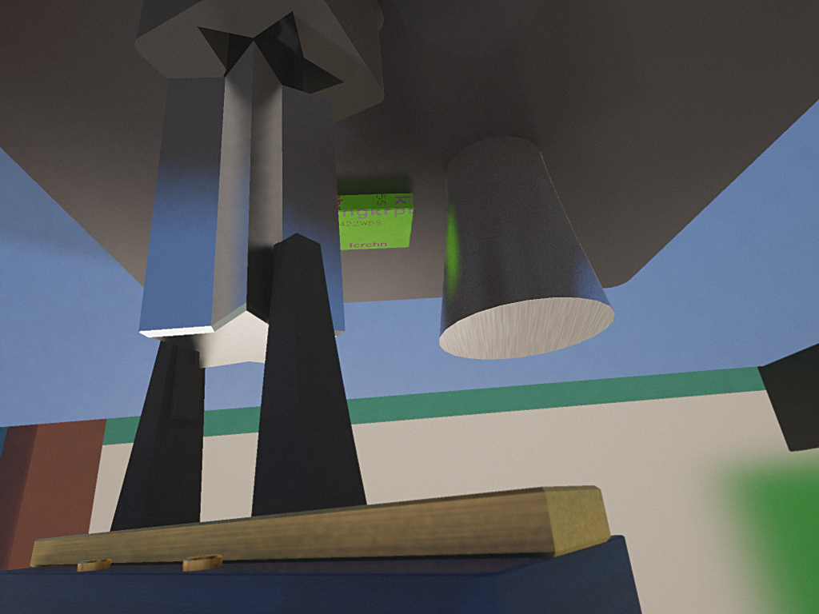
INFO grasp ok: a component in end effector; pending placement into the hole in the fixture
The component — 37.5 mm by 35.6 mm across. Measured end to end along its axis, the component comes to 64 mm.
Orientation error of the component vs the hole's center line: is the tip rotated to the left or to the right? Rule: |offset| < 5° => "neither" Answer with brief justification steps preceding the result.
Tip at (254, 106)
50 mm back along its center line: (249, 283)
If it were straight, that would be at (245, 283)
The difference has a component of 4.7 px to the right
At about 4.95 px/mm, that's 4.7 / 4.95 = 0.9 mm
Its back end leans asin(0.9 / 50) = 1° that way, so its tip points to the left
Final answer: neither
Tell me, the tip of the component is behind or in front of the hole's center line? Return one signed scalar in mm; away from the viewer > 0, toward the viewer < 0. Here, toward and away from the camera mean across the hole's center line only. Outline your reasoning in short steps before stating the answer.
Tip at (254, 106), hole at (269, 74)
Gap along the axis ≈ 17.0 mm
Pushed straight in, it lands at (256, 58)
Its miss has a component of 13.2 px toward the viewer
Scale that way ≈ 3.04 px/mm
Offset = 13.2 / 3.04 = 4.3 mm
Final answer: -4.3
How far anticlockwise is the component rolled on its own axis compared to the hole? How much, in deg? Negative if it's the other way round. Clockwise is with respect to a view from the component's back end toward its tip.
14
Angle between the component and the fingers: 2°
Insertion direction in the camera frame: [-0.09, -0.91, 0.40]
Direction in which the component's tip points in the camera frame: [-0.11, -0.91, 0.39]
